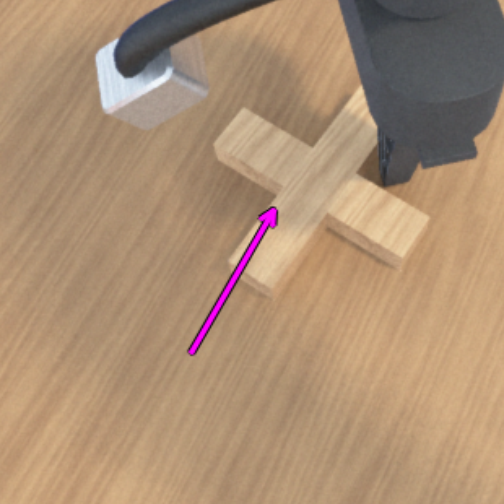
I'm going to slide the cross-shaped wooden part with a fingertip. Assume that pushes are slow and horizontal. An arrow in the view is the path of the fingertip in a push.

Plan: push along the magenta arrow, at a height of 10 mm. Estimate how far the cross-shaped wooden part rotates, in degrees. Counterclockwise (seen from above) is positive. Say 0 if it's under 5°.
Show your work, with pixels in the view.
The push goes from [191, 352] to [273, 210].
In the view, it goes mostly up.
The center of mass is at [320, 187].
The push's line passes left of the center of mass.
Pushing up, left of the center of mass, turns it clockwise.
Answer: -12
